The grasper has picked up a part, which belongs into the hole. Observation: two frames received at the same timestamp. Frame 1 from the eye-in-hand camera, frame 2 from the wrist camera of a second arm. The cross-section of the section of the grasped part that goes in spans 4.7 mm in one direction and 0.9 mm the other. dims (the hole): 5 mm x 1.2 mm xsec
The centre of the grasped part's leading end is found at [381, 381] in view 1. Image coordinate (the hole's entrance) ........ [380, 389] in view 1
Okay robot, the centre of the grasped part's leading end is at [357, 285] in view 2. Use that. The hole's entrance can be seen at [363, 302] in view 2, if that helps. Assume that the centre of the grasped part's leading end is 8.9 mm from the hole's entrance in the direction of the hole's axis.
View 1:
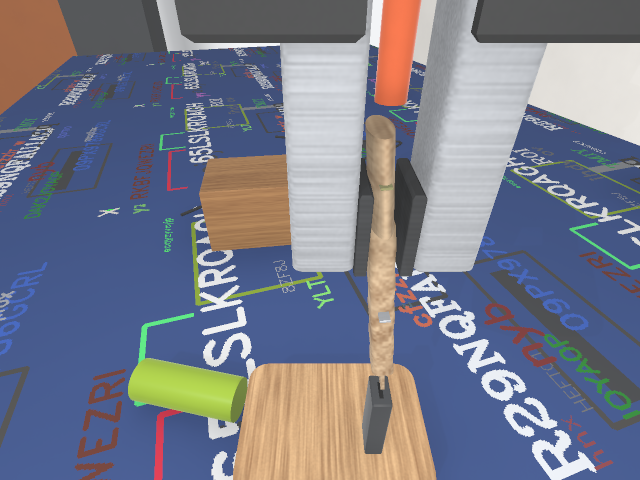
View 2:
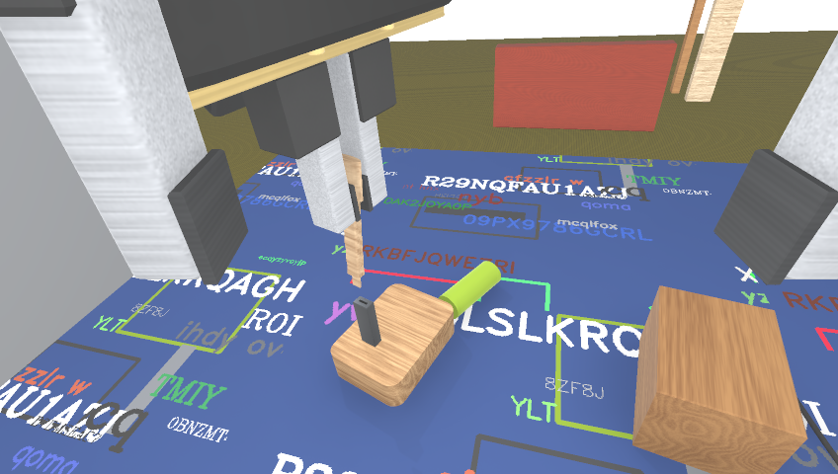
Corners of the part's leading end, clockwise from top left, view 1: [378, 374], [381, 373], [384, 389], [380, 390]
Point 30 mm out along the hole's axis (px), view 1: [393, 319]
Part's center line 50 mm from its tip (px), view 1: [380, 218]
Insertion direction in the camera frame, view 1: [0.00, 0.81, 0.59]
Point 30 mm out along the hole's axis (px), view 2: [352, 255]
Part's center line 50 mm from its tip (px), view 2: [350, 196]
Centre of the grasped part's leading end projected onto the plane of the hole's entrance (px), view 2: [360, 298]
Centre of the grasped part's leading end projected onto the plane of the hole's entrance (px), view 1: [377, 399]

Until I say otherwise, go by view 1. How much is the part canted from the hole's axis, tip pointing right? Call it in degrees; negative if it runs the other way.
6

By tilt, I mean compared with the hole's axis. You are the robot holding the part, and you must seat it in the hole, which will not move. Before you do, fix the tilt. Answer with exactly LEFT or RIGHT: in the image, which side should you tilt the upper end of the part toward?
RIGHT

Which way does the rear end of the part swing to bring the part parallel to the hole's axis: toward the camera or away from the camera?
Toward

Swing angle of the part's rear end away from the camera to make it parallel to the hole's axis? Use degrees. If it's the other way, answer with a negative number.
-2

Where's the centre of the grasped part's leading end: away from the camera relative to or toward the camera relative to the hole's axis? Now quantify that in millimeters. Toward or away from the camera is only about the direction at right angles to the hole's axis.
Toward, 3 mm

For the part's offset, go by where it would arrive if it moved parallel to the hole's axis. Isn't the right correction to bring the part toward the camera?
No

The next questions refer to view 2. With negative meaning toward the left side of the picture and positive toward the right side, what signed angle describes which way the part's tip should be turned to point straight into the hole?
+6°
